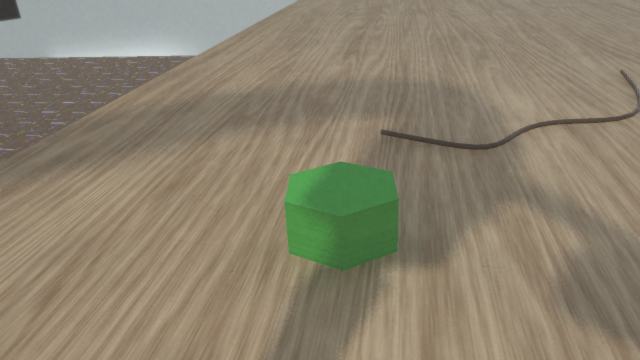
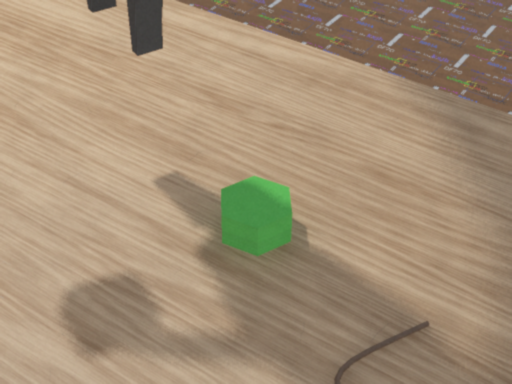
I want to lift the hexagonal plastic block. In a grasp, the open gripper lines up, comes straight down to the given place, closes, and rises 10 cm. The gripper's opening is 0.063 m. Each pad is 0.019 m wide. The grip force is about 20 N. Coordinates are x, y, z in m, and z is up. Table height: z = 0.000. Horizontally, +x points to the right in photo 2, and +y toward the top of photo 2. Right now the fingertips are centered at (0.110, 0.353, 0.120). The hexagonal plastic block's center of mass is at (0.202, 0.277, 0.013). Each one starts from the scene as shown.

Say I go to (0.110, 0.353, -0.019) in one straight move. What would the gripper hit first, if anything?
The table

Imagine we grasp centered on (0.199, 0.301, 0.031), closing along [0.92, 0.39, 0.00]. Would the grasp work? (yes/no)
no

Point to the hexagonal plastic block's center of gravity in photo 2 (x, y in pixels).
(255, 215)

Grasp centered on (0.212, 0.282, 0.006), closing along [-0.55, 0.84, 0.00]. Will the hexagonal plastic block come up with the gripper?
Yes

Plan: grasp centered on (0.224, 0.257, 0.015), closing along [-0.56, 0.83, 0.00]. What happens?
A finger hits the hexagonal plastic block on the way in.

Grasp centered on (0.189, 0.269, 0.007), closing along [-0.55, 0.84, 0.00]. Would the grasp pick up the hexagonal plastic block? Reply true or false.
true

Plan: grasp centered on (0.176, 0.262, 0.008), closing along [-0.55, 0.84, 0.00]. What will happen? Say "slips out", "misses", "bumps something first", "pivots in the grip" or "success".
slips out

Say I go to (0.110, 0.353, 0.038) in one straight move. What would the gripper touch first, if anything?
Nothing

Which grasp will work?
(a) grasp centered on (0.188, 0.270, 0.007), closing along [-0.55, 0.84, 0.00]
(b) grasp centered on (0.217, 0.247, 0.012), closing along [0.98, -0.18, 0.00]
(a)

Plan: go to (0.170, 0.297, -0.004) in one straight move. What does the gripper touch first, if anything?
The hexagonal plastic block
